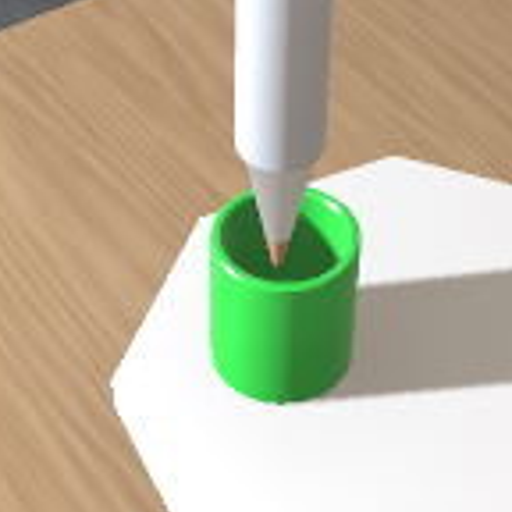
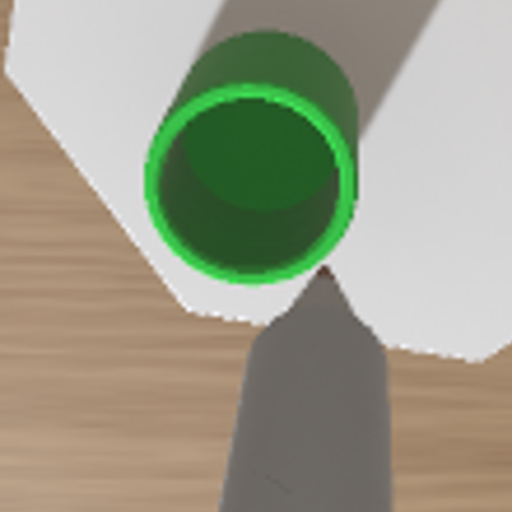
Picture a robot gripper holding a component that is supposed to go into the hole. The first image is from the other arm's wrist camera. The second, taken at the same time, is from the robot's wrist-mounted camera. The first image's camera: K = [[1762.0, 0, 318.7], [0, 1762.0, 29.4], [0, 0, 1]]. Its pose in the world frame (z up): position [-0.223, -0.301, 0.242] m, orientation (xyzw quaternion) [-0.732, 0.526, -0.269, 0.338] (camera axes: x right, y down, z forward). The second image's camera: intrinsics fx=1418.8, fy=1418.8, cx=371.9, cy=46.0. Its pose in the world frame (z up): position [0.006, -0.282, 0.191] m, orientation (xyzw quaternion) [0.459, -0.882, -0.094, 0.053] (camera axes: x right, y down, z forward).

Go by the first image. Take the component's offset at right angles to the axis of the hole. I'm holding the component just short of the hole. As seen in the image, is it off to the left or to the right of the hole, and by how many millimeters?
To the left, 1.2 mm
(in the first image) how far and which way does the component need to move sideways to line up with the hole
1.2 mm right
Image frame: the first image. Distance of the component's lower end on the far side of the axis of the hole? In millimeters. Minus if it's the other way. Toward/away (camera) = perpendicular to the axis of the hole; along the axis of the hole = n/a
-11.8
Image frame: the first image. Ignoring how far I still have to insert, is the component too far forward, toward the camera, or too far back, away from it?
It's too far forward.
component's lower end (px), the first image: (277, 262)
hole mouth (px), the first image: (285, 234)
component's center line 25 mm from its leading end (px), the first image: (280, 144)
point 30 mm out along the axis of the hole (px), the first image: (291, 96)
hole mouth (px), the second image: (250, 185)
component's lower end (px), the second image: (324, 271)
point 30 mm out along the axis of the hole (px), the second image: (225, 284)
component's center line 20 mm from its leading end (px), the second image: (318, 347)
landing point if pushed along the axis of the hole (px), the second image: (326, 253)
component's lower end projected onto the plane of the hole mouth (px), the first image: (276, 287)
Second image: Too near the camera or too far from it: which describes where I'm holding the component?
Too far from it.
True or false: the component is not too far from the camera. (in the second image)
False
